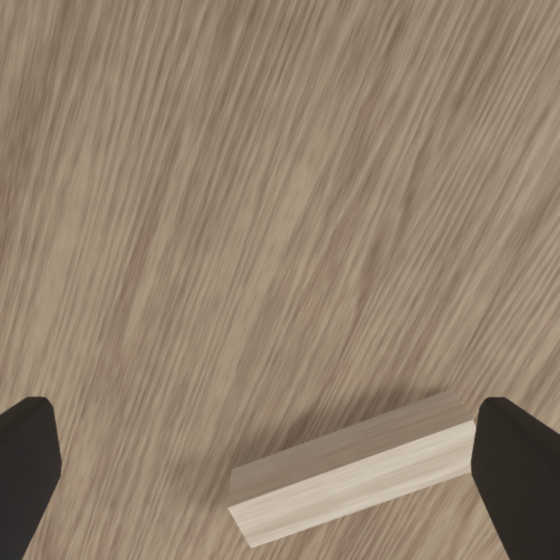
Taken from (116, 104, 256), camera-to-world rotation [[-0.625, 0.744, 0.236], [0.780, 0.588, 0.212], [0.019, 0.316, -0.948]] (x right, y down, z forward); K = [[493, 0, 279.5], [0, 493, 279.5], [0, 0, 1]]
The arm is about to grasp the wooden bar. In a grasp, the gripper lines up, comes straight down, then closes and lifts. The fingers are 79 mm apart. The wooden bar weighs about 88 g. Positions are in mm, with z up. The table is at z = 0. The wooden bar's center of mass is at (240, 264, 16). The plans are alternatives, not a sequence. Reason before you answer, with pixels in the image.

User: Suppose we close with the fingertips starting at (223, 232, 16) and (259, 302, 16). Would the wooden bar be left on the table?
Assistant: Open fingertips: (328, 419) and (377, 519)
Their height above the table: 16 mm
Way in: clear.
The fingers overlap it by 16 mm from their tips.
Width at the pads: 31 mm
Once gripped, the pads press on it head-on.
Weight: about 88 g
Center of mass: (352, 467), 1 mm horizontally from the middle of where it's gripped
The pads can hold that.
Answer: No.

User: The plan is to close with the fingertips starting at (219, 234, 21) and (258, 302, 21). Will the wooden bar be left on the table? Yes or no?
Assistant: Open fingertips: (338, 421) and (381, 525)
Their height above the table: 21 mm
Way in: clear.
The fingers overlap it by 10 mm from their tips.
Width at the pads: 31 mm
Once gripped, the pads press on it head-on.
Weight: about 88 g
Center of mass: (352, 467), 3 mm horizontally from the middle of where it's gripped
The pads can hold that.
Answer: No

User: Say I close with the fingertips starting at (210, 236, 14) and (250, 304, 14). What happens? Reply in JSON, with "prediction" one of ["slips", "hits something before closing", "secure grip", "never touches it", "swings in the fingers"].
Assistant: Open fingertips: (349, 405) and (390, 509)
Their height above the table: 14 mm
Way in: clear.
The fingers overlap it by 18 mm from their tips.
Width at the pads: 32 mm
Once gripped, the pads press on it head-on.
Weight: about 88 g
Center of mass: (352, 467), 12 mm horizontally from the middle of where it's gripped
The pads can hold that.
Answer: {"prediction": "secure grip"}

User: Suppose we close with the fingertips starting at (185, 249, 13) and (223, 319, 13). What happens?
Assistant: Open fingertips: (395, 386) and (436, 491)
Their height above the table: 13 mm
Way in: clear.
The fingers overlap it by 19 mm from their tips.
Width at the pads: 31 mm
Once gripped, the pads press on it head-on.
Weight: about 88 g
Center of mass: (352, 467), 41 mm horizontally from the middle of where it's gripped
The pads can hold that.
Answer: It's held firmly, and lifts cleanly.

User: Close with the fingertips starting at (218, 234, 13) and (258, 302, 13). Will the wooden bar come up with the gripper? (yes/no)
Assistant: Open fingertips: (336, 411) and (378, 514)
Their height above the table: 13 mm
Way in: clear.
The fingers overlap it by 19 mm from their tips.
Width at the pads: 32 mm
Once gripped, the pads press on it head-on.
Weight: about 88 g
Center of mass: (352, 467), 3 mm horizontally from the middle of where it's gripped
The pads can hold that.
Answer: yes

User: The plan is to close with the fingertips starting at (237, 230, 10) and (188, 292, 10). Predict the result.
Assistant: Open fingertips: (309, 427) and (444, 427)
Their height above the table: 10 mm
Way in: a finger hits the wooden bar at (456, 461).
Answer: A finger hits the wooden bar on the way in.
